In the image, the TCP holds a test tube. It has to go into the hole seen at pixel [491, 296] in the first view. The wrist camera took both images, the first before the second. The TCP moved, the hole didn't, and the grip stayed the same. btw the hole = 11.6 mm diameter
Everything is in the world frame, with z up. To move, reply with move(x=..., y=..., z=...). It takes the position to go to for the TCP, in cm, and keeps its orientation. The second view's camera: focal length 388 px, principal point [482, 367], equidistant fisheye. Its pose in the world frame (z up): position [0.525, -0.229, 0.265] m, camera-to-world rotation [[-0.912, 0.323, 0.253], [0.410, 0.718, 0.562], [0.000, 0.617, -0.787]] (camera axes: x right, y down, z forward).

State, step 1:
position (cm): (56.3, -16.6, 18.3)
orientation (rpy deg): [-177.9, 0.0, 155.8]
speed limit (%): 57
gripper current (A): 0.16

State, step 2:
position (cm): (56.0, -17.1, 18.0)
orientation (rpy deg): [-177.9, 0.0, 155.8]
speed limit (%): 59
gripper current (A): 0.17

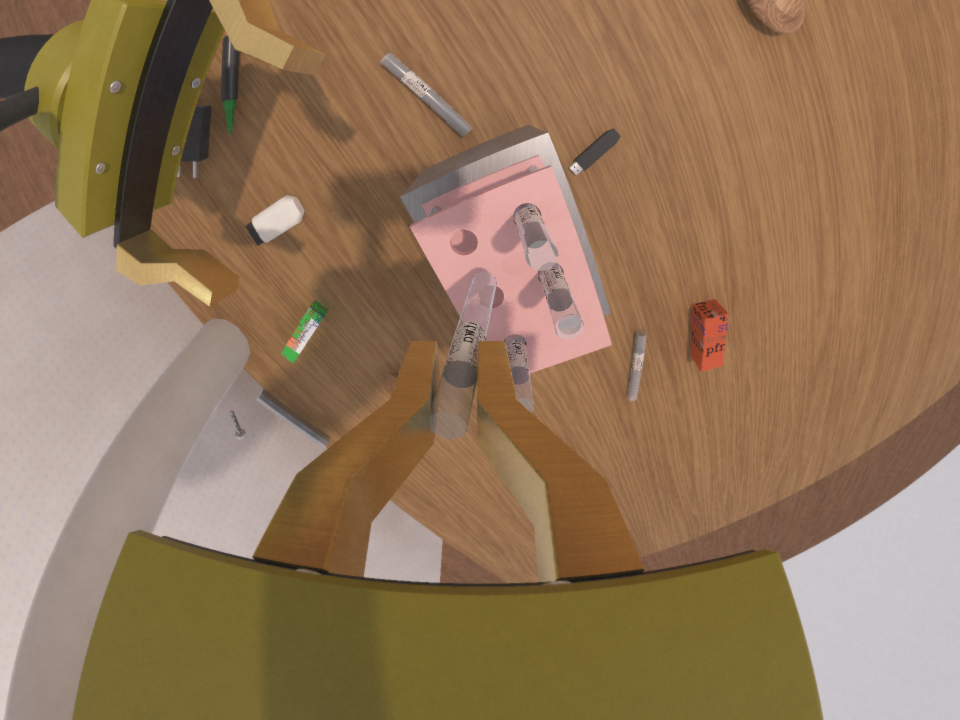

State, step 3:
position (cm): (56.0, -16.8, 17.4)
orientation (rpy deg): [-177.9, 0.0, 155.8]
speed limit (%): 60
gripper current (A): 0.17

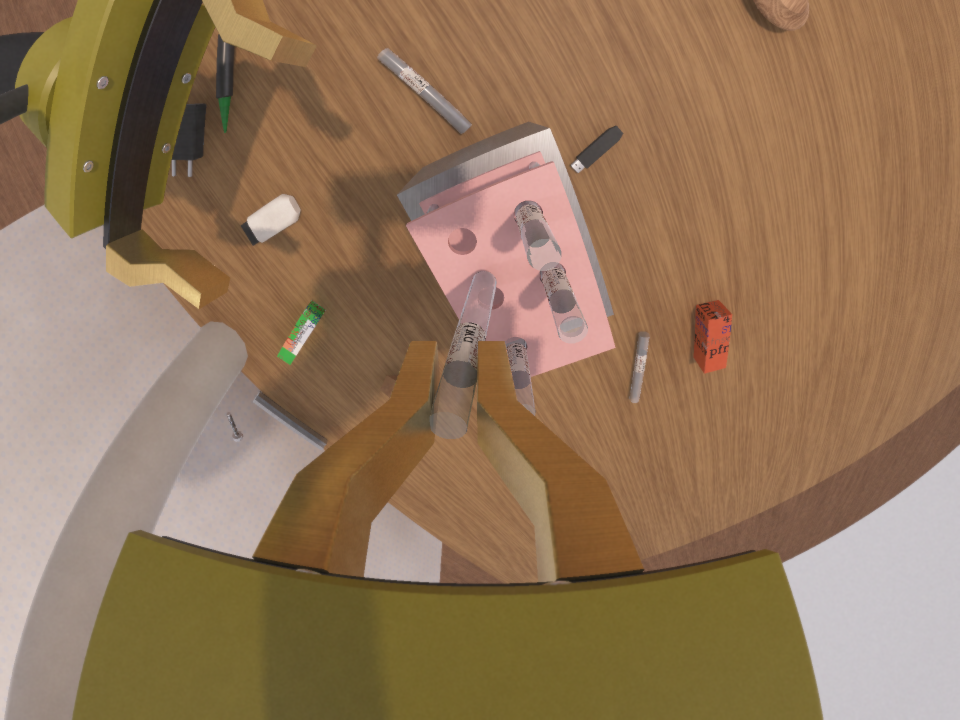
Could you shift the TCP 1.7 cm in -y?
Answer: move(x=56.0, y=-18.5, z=17.4)
